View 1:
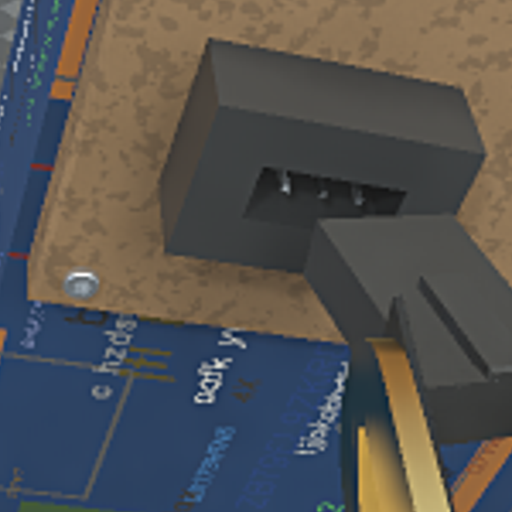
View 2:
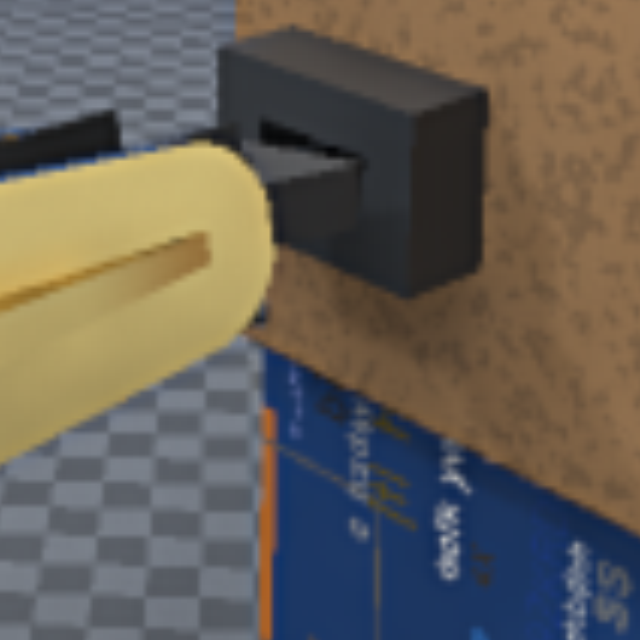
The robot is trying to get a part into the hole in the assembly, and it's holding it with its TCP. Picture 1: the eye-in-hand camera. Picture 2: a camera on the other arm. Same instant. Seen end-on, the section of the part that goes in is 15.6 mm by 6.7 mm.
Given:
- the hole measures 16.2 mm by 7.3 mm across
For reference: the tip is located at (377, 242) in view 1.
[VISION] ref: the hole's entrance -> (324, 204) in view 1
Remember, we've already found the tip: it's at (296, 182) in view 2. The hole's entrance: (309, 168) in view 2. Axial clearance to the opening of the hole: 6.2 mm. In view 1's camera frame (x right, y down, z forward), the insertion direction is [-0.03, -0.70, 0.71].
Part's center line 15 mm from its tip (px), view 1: (441, 331)
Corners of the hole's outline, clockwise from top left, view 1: (262, 166), (407, 191), (382, 240), (241, 218)
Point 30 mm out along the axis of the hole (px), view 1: (373, 426)
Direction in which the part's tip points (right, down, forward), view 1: [-0.26, -0.58, 0.77]
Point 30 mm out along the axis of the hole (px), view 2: (94, 240)
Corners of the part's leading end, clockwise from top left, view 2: (237, 139), (362, 162), (358, 227), (234, 201)
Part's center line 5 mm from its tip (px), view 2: (269, 188)
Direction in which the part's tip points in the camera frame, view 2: [0.64, -0.05, 0.76]
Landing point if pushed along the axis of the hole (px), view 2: (338, 168)
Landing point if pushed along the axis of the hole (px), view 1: (367, 202)

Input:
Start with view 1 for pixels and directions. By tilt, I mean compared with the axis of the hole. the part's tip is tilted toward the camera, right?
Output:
no

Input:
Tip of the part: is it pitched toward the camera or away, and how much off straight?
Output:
Away, 3.4°

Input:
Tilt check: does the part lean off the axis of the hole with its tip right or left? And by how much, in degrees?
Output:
15.0 degrees left

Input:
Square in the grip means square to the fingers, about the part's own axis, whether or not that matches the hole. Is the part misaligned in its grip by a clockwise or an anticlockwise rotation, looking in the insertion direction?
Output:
Clockwise

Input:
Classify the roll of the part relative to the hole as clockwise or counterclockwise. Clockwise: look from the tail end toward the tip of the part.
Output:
Counterclockwise

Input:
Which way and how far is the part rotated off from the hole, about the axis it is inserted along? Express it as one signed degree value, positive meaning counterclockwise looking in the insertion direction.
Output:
+5.0°
